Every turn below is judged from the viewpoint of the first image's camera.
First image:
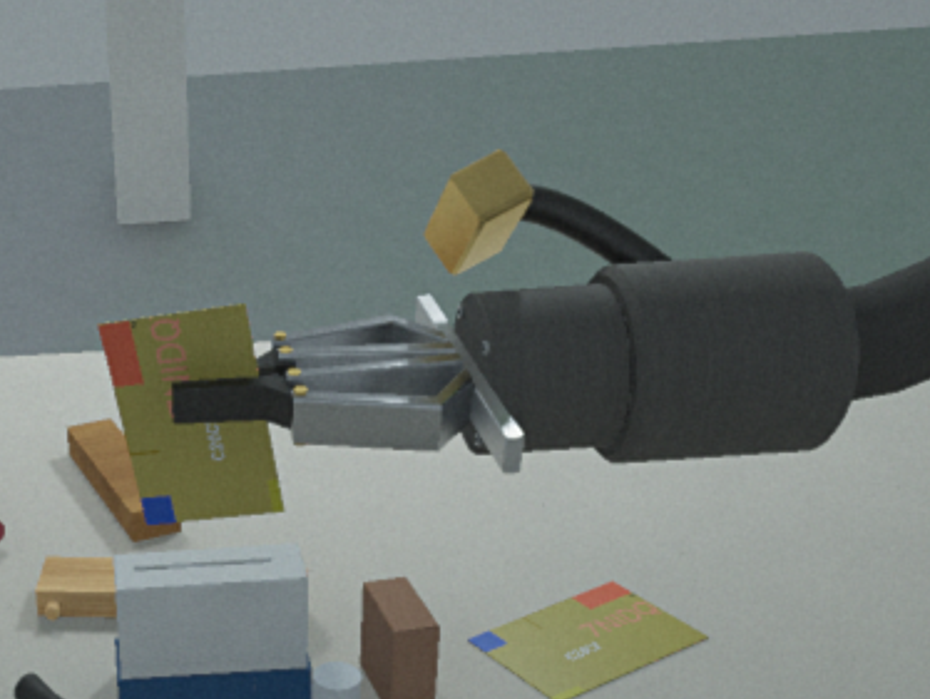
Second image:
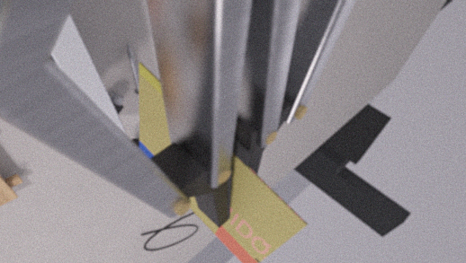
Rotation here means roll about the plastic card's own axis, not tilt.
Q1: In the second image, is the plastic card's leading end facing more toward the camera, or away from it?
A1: Away
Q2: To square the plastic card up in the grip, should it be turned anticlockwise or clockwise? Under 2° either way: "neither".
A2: Anticlockwise
